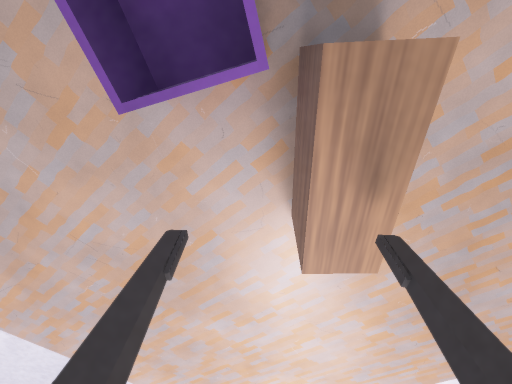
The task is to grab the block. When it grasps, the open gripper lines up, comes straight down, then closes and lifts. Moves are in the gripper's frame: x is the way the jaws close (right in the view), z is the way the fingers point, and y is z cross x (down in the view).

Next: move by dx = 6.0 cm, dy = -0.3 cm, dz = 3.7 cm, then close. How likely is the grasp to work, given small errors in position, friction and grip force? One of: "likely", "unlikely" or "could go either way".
unlikely

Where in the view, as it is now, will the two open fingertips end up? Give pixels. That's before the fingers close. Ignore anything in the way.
(308, 188) and (455, 191)

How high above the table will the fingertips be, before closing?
3.3 cm

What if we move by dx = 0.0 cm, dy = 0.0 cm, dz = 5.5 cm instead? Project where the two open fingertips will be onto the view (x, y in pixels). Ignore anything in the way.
(211, 176) and (340, 179)

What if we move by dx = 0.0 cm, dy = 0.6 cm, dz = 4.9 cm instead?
(210, 189) and (340, 192)

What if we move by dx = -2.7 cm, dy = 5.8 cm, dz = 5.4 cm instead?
(183, 242) and (290, 245)

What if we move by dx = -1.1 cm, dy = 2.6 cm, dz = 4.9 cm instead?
(197, 214) and (319, 216)

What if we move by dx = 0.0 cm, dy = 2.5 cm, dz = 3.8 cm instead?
(210, 224) and (339, 227)

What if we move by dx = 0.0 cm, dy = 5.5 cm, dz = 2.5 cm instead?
(209, 270) and (335, 273)

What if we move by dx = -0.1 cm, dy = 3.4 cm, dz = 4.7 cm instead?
(212, 224) and (332, 227)
